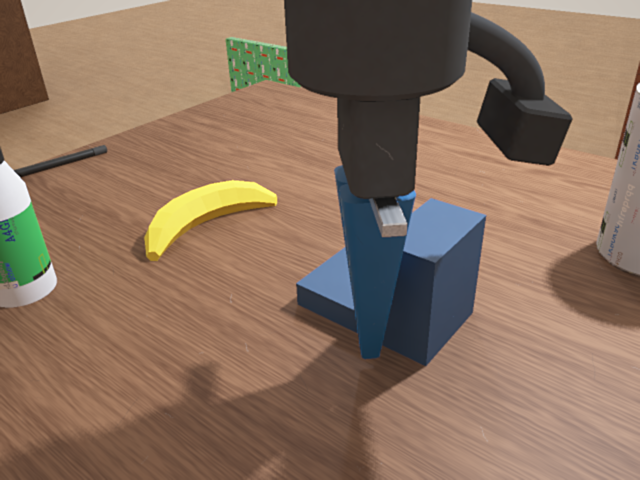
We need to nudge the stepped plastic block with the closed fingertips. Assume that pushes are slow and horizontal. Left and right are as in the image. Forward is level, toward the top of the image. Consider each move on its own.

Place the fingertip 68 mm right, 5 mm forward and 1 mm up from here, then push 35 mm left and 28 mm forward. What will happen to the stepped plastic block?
It slides along with almost no turn.

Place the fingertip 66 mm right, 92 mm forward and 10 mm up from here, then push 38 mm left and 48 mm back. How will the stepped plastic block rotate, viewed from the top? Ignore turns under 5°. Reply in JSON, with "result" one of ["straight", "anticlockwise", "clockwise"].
{"result": "straight"}

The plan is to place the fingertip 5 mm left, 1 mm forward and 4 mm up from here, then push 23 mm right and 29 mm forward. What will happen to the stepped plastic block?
It slides along with almost no turn.

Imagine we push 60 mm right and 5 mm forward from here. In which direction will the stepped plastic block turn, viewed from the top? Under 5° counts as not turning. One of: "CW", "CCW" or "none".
CCW

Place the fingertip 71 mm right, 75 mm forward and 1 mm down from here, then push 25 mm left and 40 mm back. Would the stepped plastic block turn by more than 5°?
Yes

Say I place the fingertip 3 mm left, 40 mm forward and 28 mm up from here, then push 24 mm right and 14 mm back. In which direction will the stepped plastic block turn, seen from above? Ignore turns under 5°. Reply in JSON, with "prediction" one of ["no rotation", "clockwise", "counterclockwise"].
{"prediction": "counterclockwise"}
